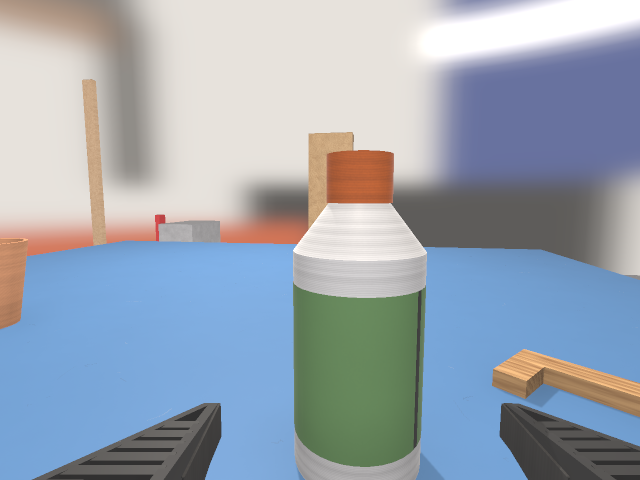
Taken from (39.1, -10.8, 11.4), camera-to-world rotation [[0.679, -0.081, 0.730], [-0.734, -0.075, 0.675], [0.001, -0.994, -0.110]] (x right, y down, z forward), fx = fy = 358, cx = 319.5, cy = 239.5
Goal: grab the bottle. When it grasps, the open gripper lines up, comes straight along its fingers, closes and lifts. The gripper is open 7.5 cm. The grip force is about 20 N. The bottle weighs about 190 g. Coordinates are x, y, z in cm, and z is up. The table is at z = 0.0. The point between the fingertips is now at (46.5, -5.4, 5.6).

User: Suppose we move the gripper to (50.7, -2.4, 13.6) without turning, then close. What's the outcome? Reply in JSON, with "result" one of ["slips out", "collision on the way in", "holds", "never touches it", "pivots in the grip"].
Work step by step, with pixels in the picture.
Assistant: Open fingertips: (268, 144) and (461, 144)
Their height above the table: 13.6 cm
Way in: clear.
The fingers overlap it by 0.4 cm from their tips.
They meet a corner or a slope.
That's too steep for friction to hold.
Answer: {"result": "slips out"}

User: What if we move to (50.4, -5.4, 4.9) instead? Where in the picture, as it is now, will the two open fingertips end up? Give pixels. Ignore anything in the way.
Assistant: (321, 386) and (534, 386)

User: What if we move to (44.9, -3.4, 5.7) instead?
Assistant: (129, 408) and (402, 408)

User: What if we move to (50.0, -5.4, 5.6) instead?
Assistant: (311, 373) and (532, 373)
